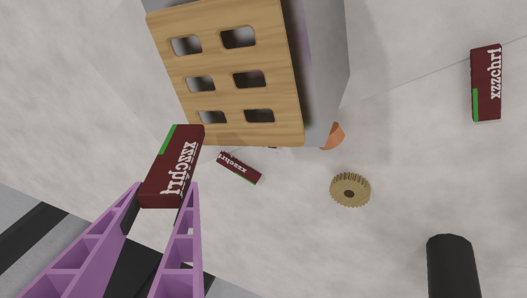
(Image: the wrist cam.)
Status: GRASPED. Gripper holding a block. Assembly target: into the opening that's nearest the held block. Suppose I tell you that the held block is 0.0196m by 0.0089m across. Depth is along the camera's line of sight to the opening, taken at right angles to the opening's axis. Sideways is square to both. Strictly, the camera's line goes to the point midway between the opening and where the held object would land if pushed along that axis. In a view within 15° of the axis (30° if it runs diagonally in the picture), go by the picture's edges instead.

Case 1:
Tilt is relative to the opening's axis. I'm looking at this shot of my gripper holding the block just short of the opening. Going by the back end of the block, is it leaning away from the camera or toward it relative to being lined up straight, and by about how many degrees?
Toward the camera, 18°
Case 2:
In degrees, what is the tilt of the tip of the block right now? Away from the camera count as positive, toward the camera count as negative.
+18°
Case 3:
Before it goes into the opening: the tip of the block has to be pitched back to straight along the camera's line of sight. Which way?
Toward the lens
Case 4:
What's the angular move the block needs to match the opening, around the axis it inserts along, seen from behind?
13 degrees counterclockwise
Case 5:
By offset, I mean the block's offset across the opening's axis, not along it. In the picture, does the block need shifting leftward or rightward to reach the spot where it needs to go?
It needs shifting rightward.
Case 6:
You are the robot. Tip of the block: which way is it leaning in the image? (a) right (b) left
b
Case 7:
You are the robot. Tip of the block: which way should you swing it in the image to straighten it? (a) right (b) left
a
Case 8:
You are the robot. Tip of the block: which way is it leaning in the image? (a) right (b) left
b
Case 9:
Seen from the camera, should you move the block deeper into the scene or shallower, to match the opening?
Deeper
